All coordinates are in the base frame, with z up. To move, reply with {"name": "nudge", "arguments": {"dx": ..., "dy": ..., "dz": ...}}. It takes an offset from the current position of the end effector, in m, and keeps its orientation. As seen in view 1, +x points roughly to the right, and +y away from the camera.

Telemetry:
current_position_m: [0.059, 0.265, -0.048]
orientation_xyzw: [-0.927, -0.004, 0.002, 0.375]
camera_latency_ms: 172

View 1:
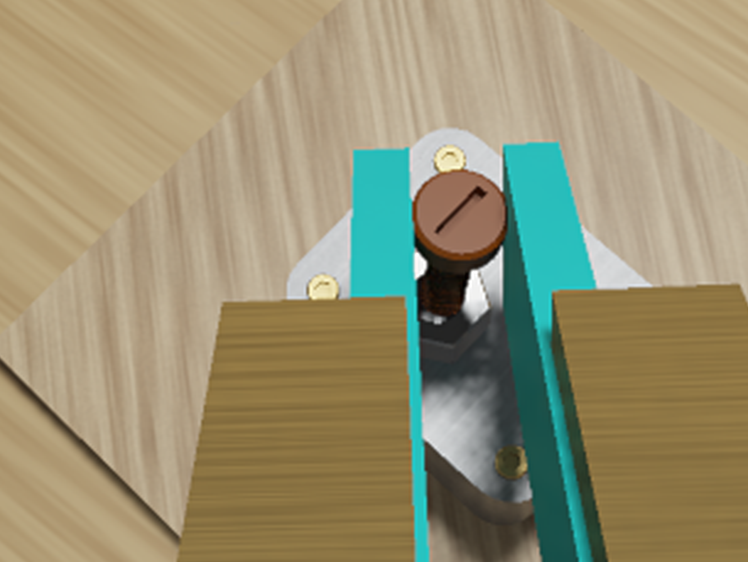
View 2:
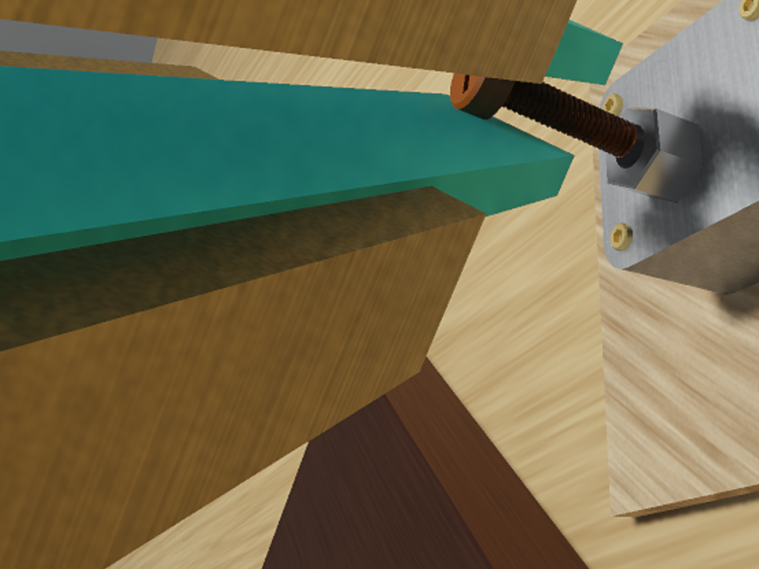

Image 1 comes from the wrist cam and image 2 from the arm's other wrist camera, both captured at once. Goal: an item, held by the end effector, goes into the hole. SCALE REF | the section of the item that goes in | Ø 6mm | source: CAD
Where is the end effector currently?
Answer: [0.059, 0.265, -0.048]
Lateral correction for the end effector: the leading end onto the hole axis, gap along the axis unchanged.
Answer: {"name": "nudge", "arguments": {"dx": -0.001, "dy": 0.000, "dz": 0.000}}
